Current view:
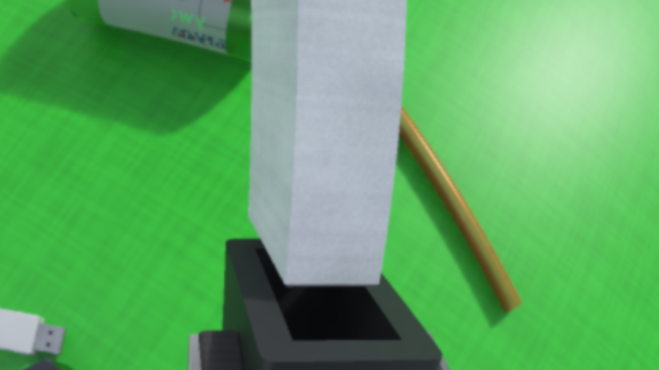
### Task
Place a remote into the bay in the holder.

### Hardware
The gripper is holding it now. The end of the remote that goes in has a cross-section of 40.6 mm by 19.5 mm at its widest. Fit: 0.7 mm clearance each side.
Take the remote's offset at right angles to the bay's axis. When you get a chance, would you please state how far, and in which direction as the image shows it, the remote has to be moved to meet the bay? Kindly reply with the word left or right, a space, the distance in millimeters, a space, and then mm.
right 4 mm
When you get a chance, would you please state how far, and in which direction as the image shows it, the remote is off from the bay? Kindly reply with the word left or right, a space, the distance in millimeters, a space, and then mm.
left 4 mm
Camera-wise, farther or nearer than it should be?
Farther
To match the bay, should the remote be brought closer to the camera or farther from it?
Closer
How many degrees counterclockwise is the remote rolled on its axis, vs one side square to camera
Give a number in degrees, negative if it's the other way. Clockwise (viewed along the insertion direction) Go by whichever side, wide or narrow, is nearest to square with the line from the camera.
17
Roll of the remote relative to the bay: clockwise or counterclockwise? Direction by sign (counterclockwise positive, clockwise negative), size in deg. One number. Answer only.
1
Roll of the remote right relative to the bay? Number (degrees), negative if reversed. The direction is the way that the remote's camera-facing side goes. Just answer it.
1
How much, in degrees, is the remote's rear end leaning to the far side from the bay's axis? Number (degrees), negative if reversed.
0
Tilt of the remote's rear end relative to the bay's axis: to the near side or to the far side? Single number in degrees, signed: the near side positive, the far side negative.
0
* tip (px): x=306, y=249
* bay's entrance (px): x=319, y=287
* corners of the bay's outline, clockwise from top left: x=254, y=248, x=338, y=249, x=402, y=339, x=292, y=340
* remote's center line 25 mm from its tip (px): x=314, y=139
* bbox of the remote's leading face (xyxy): [252, 220, 372, 286]
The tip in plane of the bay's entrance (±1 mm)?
no
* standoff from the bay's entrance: 0.003 m
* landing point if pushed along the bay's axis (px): x=304, y=261
